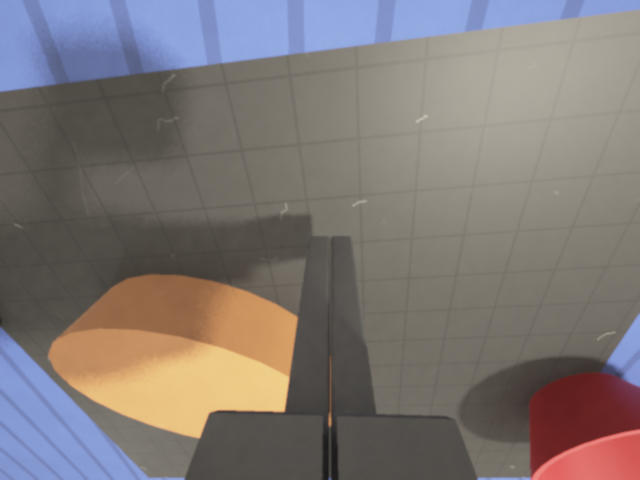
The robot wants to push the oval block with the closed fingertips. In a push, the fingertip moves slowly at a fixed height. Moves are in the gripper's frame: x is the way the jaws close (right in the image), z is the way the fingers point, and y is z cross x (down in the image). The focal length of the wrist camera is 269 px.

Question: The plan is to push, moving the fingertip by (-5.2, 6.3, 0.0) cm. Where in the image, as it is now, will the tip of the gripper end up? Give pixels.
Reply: (232, 358)

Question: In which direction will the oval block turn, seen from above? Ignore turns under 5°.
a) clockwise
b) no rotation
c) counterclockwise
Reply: b

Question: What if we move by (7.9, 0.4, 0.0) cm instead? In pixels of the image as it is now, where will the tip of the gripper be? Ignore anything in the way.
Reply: (526, 268)

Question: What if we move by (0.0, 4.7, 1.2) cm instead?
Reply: (330, 320)

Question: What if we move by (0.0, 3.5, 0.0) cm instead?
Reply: (330, 322)

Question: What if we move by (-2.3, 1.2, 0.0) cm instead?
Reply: (276, 282)

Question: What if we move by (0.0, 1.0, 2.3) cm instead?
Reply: (330, 250)

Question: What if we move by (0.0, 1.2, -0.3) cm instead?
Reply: (330, 288)

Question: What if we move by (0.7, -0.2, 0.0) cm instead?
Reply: (347, 256)
